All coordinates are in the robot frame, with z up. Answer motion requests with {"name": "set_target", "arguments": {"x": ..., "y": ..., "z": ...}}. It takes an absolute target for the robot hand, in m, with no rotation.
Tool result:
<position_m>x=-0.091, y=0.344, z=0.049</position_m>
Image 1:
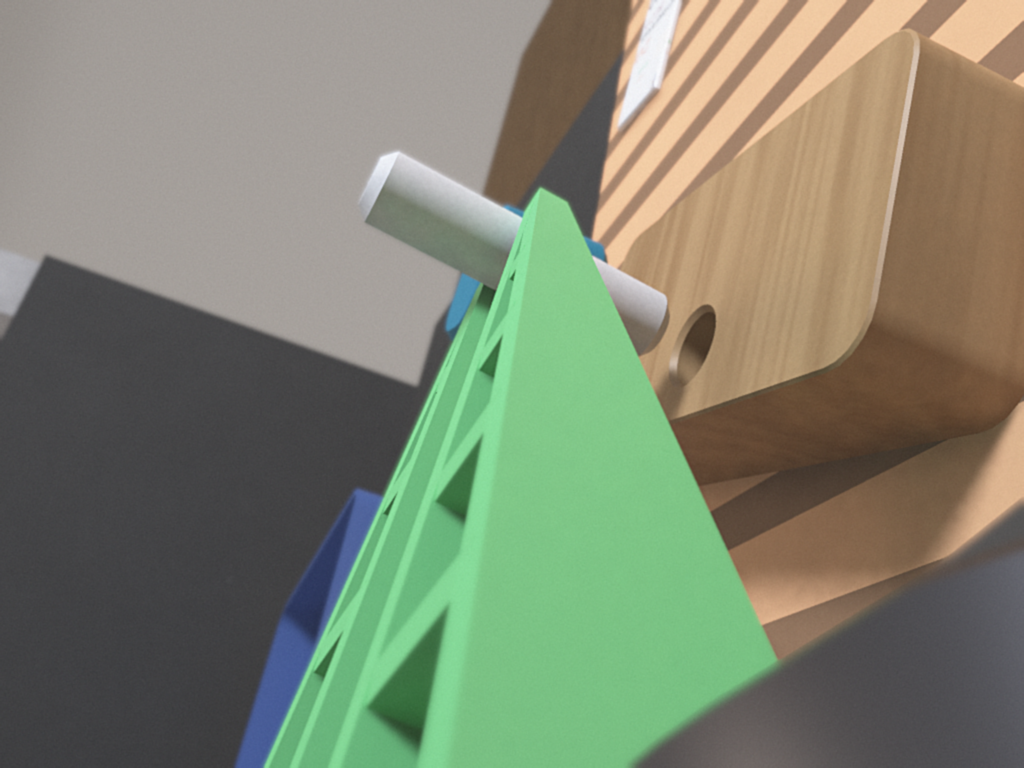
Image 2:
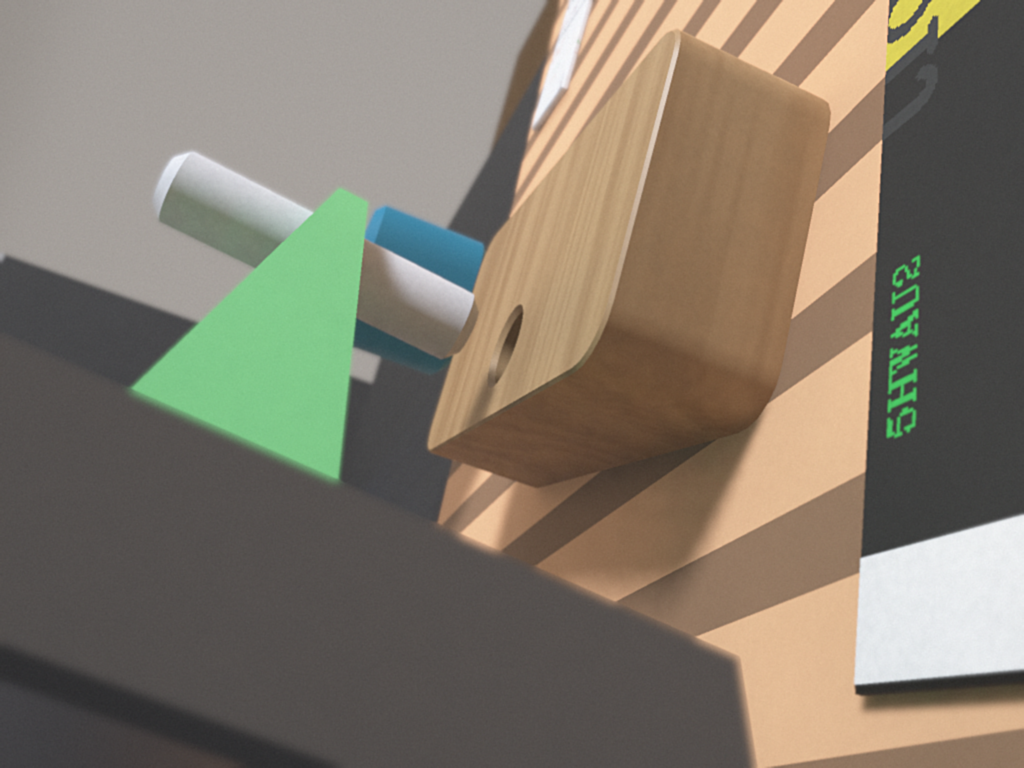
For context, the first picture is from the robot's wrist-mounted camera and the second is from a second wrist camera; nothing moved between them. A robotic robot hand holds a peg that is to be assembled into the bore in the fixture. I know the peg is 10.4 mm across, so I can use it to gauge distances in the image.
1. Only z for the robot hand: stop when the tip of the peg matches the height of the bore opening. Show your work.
Now at x=-0.091, y=0.344, z=0.049
Move by x=0.000, y=0.000, z=-0.006
x: -0.091 + 0.000 = -0.091
y: 0.344 + 0.000 = 0.344
z: 0.049 - 0.006 = 0.043
Final answer: {"name": "set_target", "arguments": {"x": -0.091, "y": 0.344, "z": 0.043}}

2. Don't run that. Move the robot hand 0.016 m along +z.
{"name": "set_target", "arguments": {"x": -0.091, "y": 0.344, "z": 0.065}}
